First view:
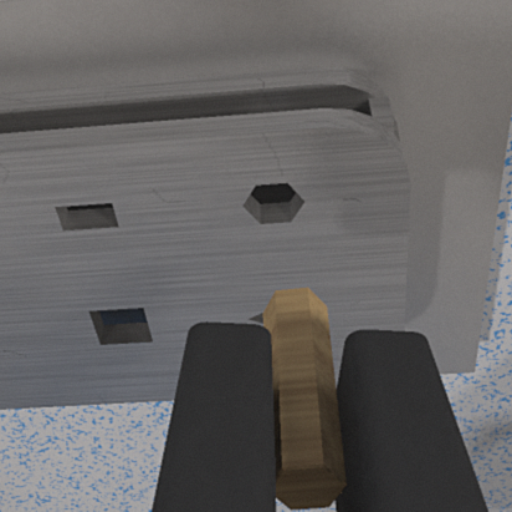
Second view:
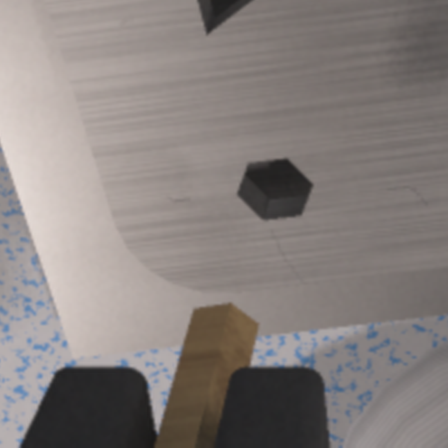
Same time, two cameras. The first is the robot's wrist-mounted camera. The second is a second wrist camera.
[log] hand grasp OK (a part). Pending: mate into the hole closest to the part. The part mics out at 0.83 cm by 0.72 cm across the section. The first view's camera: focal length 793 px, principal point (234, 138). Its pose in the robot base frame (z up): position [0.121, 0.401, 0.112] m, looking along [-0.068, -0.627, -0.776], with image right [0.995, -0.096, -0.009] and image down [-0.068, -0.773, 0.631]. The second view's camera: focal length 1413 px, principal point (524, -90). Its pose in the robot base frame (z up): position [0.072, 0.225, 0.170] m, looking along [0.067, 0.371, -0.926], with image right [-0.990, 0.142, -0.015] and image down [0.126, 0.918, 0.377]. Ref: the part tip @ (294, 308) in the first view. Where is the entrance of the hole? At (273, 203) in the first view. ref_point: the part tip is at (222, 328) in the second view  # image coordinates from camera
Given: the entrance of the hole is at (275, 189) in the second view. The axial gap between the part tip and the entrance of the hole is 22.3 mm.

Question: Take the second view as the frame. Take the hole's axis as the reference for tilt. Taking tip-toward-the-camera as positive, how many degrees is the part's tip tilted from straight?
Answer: 6 degrees
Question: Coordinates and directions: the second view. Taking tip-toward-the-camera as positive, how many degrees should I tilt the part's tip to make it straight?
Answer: -6 degrees
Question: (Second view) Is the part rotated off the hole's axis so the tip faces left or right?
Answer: Left
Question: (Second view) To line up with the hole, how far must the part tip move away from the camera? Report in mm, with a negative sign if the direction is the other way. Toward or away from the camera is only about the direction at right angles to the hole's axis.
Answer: -3
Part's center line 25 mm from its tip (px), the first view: (306, 482)
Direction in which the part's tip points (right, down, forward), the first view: [0.02, -0.53, 0.85]
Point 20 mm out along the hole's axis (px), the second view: (242, 292)
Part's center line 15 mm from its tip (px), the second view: (194, 441)
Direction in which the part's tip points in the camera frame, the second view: [0.00, -0.48, 0.88]
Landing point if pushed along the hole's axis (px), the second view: (261, 209)
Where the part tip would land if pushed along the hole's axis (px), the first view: (287, 190)
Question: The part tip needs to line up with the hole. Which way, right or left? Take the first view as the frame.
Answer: Left
